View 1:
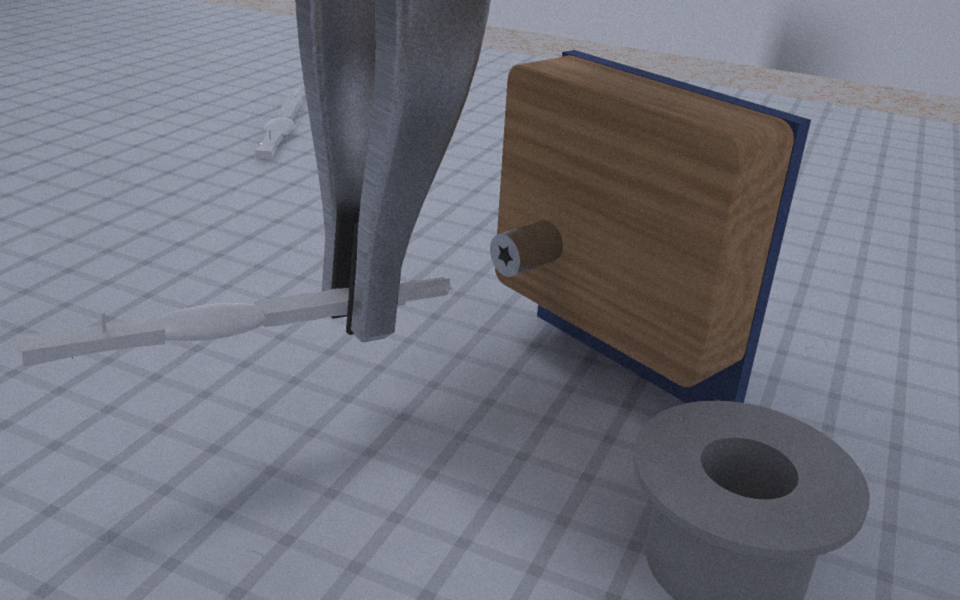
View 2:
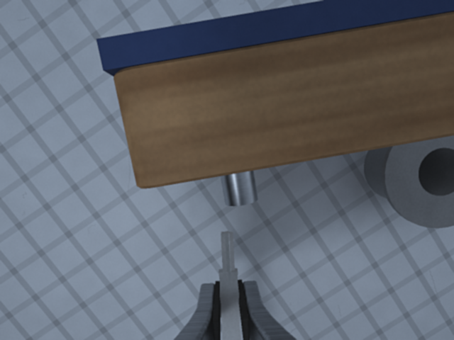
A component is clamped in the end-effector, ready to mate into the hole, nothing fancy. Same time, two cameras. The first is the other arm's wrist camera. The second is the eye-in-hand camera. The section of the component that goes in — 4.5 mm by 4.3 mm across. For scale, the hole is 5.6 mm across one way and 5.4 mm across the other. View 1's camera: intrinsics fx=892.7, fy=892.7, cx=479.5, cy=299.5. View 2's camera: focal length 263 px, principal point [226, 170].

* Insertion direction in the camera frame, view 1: [0.75, -0.28, 0.59]
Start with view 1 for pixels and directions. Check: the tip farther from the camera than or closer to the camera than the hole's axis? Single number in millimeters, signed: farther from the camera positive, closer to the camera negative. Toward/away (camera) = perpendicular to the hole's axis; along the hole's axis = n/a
+9.9
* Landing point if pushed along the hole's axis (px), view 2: [220, 199]
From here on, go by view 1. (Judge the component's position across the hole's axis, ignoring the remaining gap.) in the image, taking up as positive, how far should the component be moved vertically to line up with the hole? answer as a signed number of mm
+2.3 mm
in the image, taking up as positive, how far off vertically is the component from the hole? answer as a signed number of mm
-2.3 mm
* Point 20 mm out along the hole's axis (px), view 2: [251, 260]
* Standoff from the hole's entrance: 11.9 mm
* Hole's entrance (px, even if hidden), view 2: [241, 201]
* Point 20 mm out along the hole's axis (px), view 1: [439, 277]
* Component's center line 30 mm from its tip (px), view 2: [230, 316]
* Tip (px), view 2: [226, 232]
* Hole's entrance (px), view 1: [504, 255]
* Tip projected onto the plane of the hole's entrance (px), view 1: [484, 272]
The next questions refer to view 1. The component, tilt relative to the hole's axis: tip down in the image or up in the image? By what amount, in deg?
Down, 9°
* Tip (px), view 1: [447, 285]
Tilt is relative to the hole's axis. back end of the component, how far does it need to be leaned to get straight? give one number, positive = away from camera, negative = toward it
-2°
